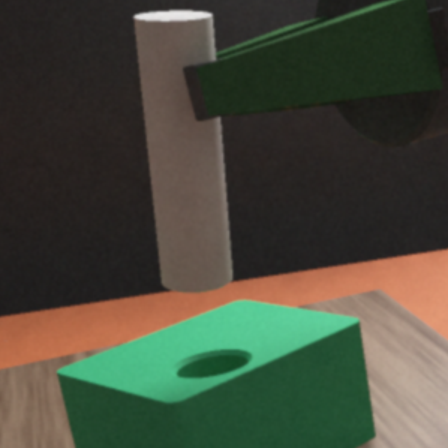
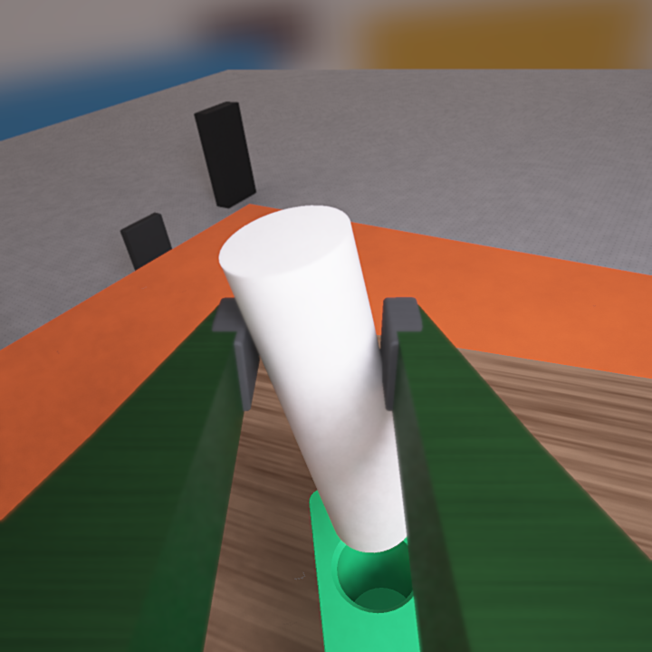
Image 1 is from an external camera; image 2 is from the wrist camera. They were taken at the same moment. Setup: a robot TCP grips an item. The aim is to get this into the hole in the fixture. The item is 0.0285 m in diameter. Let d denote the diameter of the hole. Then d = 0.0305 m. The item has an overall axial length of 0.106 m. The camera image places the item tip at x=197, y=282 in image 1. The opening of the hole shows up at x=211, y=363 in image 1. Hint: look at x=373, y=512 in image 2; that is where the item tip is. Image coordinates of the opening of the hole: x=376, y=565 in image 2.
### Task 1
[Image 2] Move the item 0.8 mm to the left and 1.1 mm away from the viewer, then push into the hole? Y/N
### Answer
No. Tilt the item's top 7° to the right, pivoting on its lower end. Then make that move, and push it straight in.
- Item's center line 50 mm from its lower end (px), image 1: x=186, y=162
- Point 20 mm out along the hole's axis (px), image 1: x=203, y=318
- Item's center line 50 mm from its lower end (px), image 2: x=341, y=413
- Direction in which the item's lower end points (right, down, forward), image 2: [0.23, 0.77, 0.60]
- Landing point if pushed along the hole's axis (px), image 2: x=379, y=567
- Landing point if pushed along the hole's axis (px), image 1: x=213, y=362
